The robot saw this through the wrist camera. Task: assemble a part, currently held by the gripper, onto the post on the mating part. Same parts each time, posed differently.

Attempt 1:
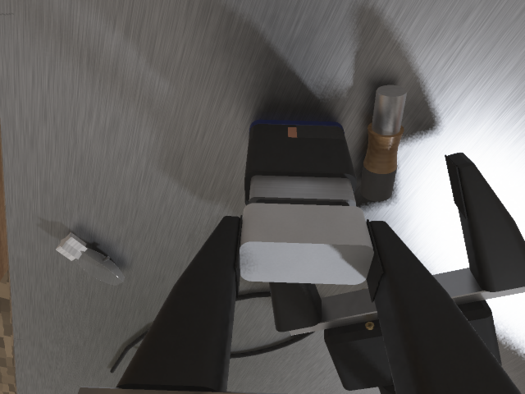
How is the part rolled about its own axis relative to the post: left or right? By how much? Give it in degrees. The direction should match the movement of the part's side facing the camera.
0.0°
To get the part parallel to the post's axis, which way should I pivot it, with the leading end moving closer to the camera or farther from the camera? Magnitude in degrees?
0.0°
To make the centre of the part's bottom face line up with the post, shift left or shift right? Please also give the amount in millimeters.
0 mm
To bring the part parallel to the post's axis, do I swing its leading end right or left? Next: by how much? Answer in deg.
0.0°
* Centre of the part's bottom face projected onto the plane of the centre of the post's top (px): [301, 215]

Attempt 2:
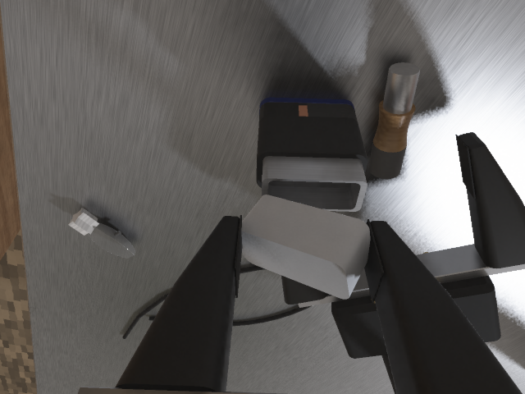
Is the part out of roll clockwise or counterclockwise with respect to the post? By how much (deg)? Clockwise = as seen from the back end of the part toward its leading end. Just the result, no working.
Counterclockwise, 15.1°
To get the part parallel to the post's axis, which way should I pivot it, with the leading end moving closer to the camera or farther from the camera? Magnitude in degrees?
Farther, 1.6°
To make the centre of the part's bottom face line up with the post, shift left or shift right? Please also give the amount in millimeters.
Right, 1 mm
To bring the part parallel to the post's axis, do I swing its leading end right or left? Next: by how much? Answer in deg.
Left, 30.9°
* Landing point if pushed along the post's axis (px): [311, 199]

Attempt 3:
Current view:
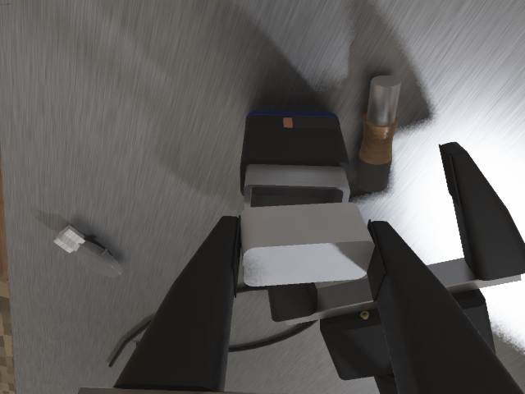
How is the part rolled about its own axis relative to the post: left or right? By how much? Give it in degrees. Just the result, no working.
0.0°
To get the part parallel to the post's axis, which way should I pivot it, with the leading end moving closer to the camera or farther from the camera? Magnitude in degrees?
Farther, 1.8°
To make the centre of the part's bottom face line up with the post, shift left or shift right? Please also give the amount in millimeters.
Left, 1 mm
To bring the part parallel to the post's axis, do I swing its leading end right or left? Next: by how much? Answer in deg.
Right, 7.1°
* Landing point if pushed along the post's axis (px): [297, 208]

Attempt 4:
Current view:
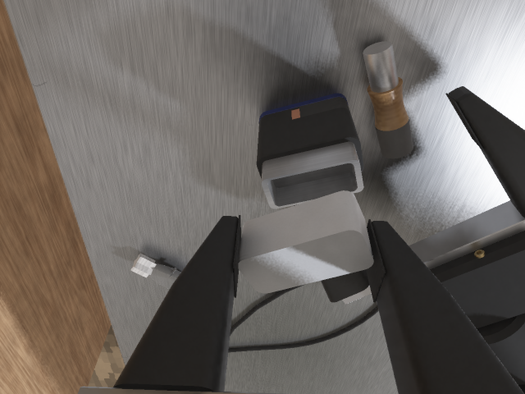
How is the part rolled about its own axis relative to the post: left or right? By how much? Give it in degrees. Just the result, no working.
Left, 9.8°
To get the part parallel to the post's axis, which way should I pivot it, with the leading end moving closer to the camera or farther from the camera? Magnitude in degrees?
Farther, 0.7°
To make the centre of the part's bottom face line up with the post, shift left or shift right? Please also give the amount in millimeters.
Right, 6 mm
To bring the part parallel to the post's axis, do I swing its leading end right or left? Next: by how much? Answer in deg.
Left, 1.9°
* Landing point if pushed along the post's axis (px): [300, 190]

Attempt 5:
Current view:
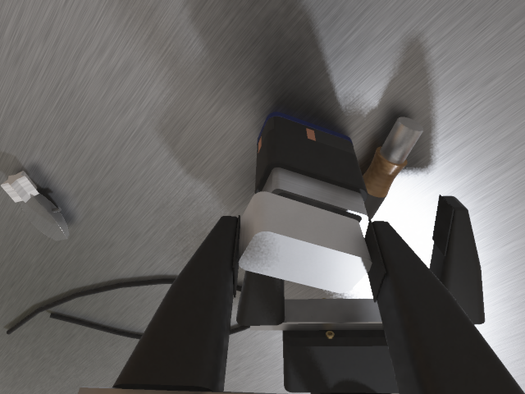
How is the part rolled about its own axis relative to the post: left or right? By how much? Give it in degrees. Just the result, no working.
Right, 2.9°
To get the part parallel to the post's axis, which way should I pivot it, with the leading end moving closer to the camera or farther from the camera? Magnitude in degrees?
Farther, 1.5°
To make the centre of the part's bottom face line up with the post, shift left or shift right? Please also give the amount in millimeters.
Right, 7 mm
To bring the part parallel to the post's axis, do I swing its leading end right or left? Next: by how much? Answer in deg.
Right, 2.4°
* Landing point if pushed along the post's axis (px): [299, 213]
